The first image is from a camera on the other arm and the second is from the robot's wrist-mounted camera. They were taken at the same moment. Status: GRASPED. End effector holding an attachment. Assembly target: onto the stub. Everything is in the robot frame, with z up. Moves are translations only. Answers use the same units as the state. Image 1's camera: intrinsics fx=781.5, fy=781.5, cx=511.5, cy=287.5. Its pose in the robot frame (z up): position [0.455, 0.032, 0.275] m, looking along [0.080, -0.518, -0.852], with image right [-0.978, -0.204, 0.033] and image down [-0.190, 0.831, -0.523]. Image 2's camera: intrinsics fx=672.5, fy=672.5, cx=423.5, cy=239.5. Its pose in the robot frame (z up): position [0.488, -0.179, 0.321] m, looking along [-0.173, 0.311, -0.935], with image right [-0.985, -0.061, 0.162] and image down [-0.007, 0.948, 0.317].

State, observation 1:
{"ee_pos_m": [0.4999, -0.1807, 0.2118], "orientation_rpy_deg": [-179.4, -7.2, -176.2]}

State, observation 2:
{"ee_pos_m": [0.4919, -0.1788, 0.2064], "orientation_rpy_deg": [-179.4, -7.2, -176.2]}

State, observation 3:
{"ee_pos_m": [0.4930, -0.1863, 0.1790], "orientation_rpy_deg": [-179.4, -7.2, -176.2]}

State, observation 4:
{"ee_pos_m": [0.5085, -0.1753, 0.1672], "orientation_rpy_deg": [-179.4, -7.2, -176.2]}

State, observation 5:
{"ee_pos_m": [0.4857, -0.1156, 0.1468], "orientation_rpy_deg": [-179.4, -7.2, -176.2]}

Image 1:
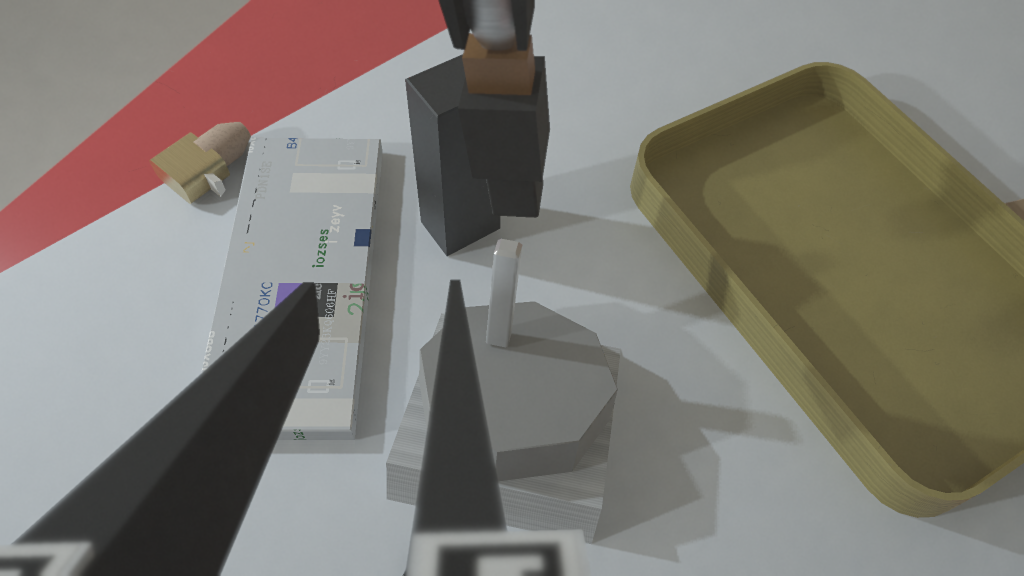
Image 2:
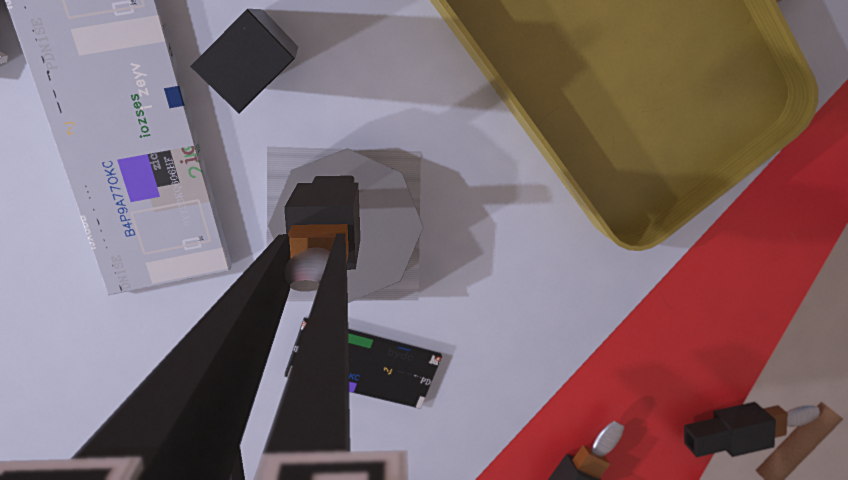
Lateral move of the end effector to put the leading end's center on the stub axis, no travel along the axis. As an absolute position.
[0.4869, -0.1140, 0.1472]
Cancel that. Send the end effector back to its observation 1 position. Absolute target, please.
[0.4999, -0.1807, 0.2118]
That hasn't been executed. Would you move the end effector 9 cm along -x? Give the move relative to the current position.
[-0.0900, 0.0000, 0.0000]
